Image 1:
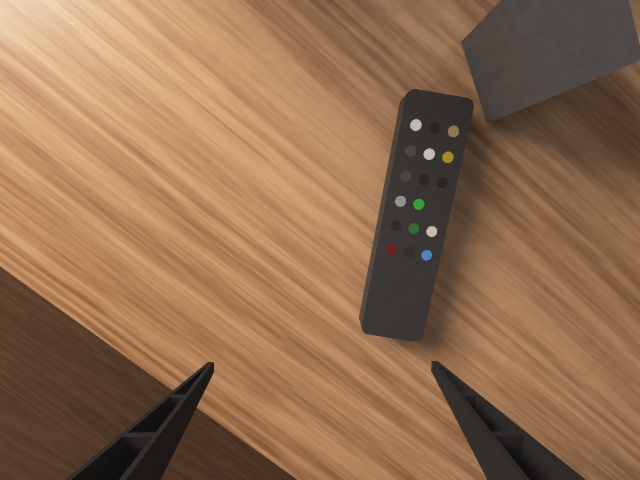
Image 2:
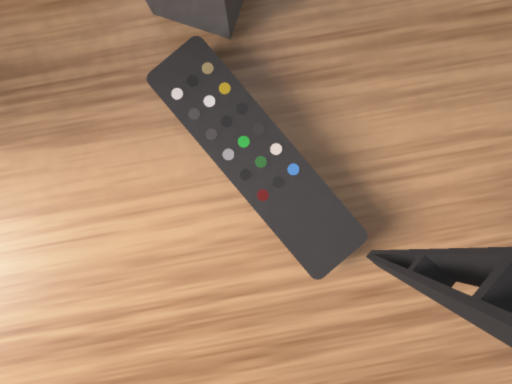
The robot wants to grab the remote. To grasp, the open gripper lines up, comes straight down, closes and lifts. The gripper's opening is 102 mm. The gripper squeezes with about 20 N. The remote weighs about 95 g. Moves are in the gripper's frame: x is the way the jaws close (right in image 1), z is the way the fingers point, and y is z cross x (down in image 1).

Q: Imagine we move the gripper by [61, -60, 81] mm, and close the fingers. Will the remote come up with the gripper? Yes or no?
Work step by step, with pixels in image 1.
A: Open fingertips: [335, 221] and [486, 220]
Their height above the table: 8 mm
Way in: clear.
The fingers overlap it by 9 mm from their tips.
Width at the pads: 44 mm
Once gripped, the pads press on it about 10° from head-on.
Weight: about 95 g
Center of mass: [411, 221], 3 mm horizontally from the middle of where it's gripped
The pads can hold that.
Answer: Yes
